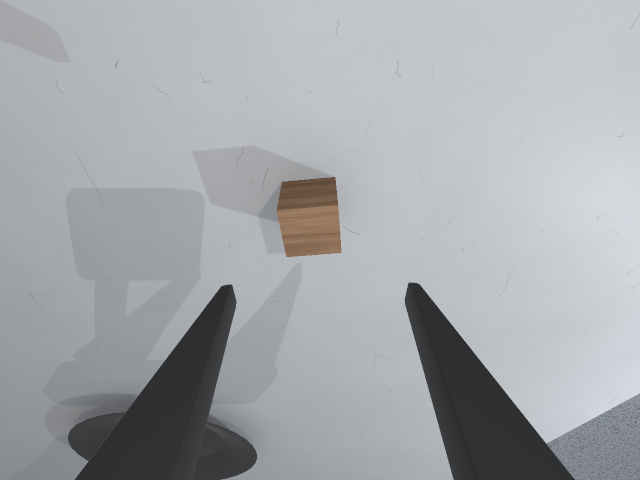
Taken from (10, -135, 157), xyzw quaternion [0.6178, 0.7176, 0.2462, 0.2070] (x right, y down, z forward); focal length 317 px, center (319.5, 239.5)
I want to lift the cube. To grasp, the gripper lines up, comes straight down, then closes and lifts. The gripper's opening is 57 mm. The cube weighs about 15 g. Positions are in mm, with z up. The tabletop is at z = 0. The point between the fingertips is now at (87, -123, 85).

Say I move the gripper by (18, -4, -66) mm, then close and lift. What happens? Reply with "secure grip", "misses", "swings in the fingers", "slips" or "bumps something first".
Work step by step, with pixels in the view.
Open fingertips: (253, 222) and (361, 221)
Their height above the table: 18 mm
Way in: clear.
The fingers overlap it by 11 mm from their tips.
Width at the pads: 29 mm
Once gripped, the pads press on it head-on.
Weight: about 15 g
Center of mass: (311, 216), 1 mm horizontally from the middle of where it's gripped
The pads can hold that.
Answer: secure grip

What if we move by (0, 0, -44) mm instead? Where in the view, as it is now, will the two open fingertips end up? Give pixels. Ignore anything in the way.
(256, 220) and (385, 218)

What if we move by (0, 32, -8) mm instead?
(328, 285) and (485, 283)
